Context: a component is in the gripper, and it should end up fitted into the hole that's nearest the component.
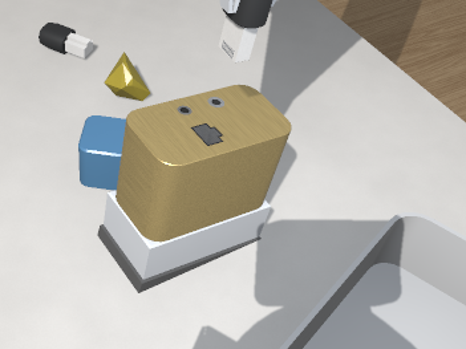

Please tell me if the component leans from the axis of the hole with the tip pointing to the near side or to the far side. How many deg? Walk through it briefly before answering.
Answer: Tip at x=233, y=53
10 mm back along its center line: x=240, y=28
If it were straight, that would be at x=240, y=28
The difference has a component of 0.0 px to the far side
At about 1.36 px/mm, that's 0.0 / 1.36 = 0.0 mm
Its back end leans asin(0.0 / 10) = 0° that way
So: 0°

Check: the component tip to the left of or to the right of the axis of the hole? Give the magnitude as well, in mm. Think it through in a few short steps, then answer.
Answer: Tip at x=233, y=53, hole at x=207, y=134
Gap along the axis ≈ 40.5 mm
Pushed straight in, it lands at x=210, y=139
Its miss has a component of 4.6 px right
Scale that way ≈ 2.31 px/mm
Offset = 4.6 / 2.31 = 2.0 mm
So: right, 2.0 mm

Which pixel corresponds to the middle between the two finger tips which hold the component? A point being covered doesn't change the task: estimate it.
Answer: x=246, y=5

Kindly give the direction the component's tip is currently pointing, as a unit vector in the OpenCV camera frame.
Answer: [-0.13, 0.60, 0.79]

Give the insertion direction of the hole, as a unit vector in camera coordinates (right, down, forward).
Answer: [-0.13, 0.60, 0.79]
